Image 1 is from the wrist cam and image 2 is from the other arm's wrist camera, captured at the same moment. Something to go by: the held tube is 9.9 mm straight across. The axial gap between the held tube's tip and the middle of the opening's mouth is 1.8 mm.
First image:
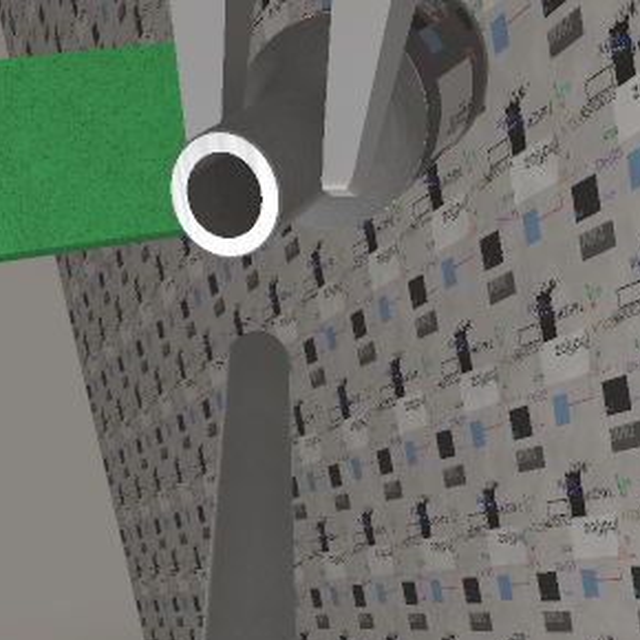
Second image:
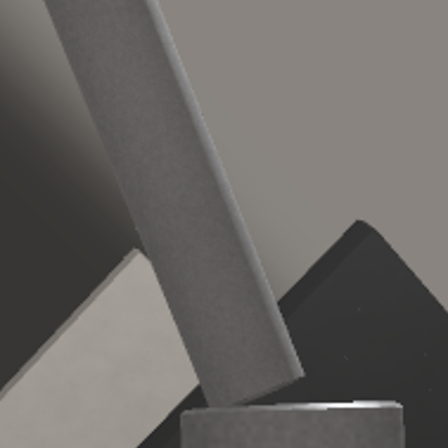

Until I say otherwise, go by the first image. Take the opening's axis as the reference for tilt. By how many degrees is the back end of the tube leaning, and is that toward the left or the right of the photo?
20°, toward the right.

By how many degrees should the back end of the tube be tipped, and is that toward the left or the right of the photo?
20°, toward the left.

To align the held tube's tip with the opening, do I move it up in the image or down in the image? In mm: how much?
23.9 mm up

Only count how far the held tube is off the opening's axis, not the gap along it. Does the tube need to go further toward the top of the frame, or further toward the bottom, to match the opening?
Further toward the top

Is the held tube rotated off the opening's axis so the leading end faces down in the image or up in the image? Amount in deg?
2° down

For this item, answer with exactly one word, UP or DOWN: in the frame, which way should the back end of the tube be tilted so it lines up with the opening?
DOWN

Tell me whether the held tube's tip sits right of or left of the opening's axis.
right
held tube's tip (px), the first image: (257, 362)
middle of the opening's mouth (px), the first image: (224, 195)
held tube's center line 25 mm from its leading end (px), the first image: (255, 419)
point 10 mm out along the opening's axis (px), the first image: (198, 212)
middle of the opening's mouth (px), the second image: (291, 406)
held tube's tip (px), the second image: (258, 395)
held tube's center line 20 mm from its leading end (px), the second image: (179, 197)
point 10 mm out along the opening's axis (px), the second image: (286, 279)
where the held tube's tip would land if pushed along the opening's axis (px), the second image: (259, 414)
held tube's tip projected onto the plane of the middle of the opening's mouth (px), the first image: (261, 358)

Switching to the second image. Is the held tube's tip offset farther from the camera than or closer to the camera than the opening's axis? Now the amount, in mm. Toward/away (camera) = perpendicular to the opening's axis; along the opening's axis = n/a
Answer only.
24.4 mm farther

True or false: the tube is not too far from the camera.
False
